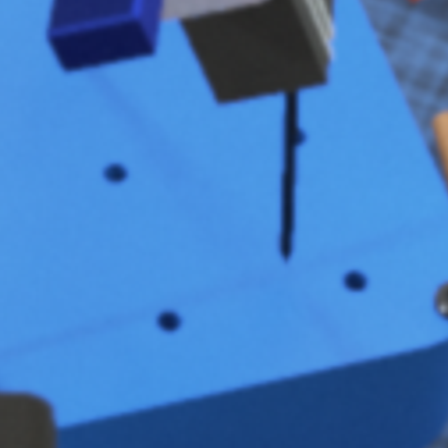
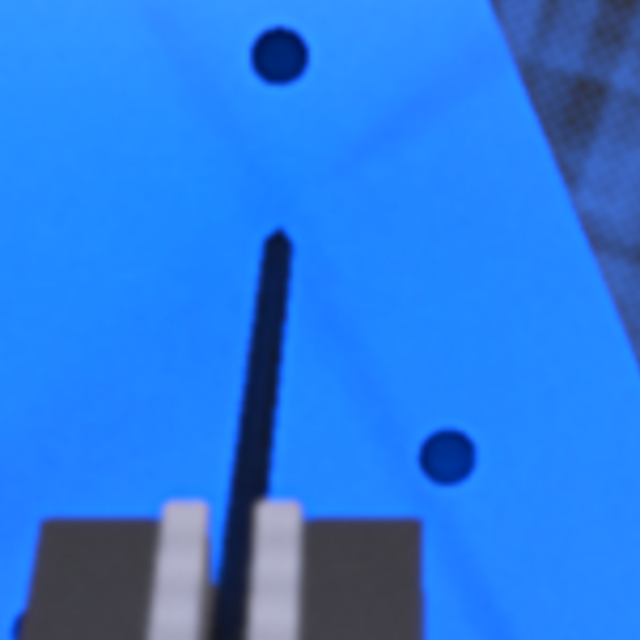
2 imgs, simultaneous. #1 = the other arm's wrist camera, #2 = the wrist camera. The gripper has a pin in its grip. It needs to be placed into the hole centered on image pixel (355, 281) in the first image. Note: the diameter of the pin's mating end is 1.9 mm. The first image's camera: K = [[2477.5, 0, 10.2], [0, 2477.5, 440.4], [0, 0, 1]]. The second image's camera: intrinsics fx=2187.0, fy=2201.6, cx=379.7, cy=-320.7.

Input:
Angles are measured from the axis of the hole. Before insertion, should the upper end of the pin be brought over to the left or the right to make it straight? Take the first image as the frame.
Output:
right
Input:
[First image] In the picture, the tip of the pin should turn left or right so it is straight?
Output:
left
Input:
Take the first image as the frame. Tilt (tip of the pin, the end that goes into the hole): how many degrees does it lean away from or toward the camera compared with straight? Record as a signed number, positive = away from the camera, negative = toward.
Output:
-3°
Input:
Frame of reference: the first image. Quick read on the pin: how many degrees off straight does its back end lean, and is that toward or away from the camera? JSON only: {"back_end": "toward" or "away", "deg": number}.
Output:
{"back_end": "away", "deg": 3}
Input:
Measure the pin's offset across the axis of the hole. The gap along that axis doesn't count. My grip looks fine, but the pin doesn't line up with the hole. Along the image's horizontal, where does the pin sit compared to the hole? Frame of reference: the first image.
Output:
To the left of it.
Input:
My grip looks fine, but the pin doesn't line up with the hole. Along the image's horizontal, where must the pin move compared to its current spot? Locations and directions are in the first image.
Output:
To the right of it.
